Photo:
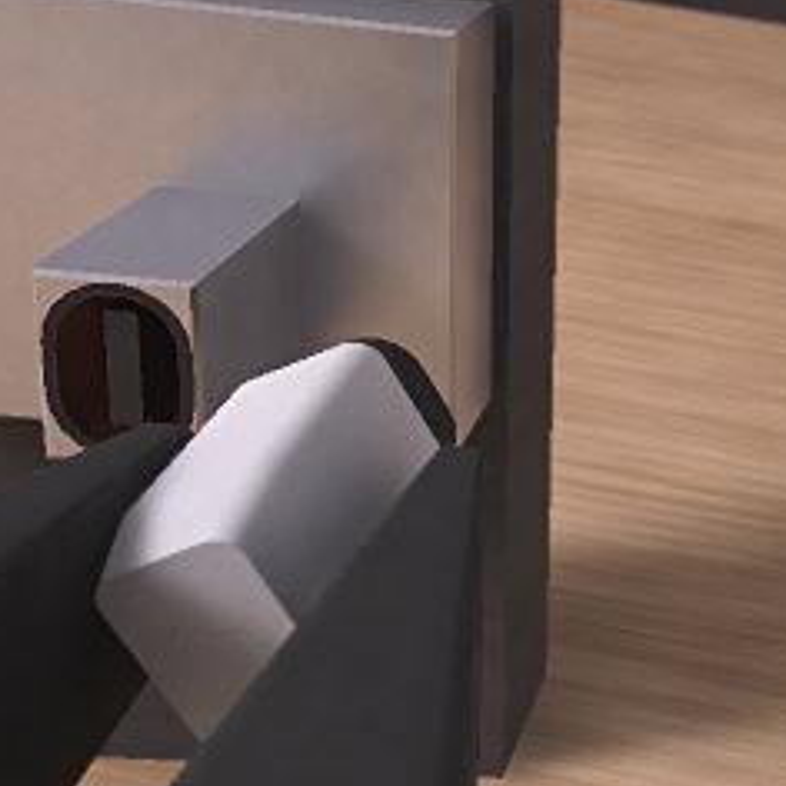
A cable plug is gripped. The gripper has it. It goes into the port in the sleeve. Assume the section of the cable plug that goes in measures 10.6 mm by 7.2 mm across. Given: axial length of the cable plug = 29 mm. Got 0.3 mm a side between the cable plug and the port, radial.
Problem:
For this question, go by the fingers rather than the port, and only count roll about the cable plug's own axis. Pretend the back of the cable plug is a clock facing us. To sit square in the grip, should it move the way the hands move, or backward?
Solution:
It should move the way the hands move, 28.8°.
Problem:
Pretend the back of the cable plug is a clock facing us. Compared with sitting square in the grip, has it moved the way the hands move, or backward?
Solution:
It has moved backward, 28.8°.
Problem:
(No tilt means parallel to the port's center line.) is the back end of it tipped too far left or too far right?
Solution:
left
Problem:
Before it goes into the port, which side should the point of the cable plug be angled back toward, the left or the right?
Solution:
It should be angled back toward the left.
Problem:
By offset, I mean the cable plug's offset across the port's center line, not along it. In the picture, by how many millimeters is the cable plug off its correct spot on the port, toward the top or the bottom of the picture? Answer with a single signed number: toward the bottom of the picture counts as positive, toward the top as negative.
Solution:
+2 mm
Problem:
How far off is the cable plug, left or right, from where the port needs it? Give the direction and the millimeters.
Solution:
19 mm right
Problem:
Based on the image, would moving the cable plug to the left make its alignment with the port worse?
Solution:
No
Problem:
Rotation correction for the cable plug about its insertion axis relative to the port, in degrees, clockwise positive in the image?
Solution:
+28.8
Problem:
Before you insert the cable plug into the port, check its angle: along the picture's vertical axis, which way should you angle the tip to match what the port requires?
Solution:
Down
